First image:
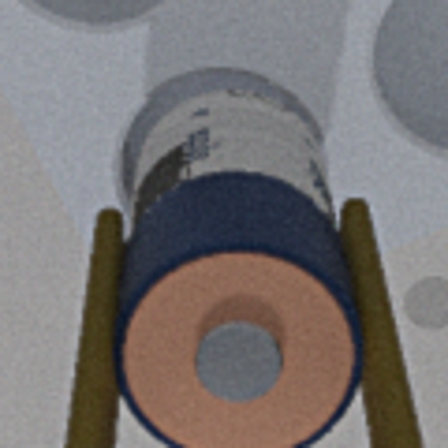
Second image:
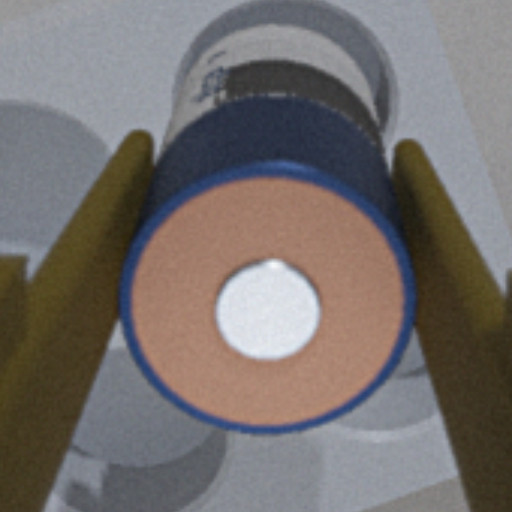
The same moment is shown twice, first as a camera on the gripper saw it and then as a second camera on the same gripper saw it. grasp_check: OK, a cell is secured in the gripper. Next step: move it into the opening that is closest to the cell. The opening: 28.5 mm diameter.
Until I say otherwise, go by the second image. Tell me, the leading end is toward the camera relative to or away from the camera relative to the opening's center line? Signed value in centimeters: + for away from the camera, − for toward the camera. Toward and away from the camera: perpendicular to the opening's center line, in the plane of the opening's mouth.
0.0
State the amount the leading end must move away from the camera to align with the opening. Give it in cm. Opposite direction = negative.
0.0
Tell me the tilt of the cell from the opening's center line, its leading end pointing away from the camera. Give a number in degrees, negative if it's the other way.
0
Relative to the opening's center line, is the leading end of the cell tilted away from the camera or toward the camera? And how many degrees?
0°
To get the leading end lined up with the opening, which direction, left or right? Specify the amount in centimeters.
right, 0.2 cm
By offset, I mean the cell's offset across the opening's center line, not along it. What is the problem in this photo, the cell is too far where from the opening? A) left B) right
A
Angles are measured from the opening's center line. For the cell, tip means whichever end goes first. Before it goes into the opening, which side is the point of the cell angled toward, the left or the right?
It's angled toward the right.
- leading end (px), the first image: (230, 178)
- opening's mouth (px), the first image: (220, 170)
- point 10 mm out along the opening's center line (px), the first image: (218, 197)
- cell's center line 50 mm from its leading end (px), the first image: (238, 358)
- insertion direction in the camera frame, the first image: [0.05, -0.27, 0.96]
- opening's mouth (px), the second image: (286, 105)
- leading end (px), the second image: (275, 120)
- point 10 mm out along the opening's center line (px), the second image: (288, 130)
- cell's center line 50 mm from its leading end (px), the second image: (268, 305)
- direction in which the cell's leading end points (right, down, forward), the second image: [-0.04, -0.24, 0.97]
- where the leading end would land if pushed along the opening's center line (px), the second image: (274, 109)
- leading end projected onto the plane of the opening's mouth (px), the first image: (231, 166)
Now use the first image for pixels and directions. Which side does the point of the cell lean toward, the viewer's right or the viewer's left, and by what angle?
The viewer's left, 2°
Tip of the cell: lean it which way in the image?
Right
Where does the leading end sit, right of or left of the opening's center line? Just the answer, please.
right
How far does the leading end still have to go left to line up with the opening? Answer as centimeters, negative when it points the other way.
+0.1
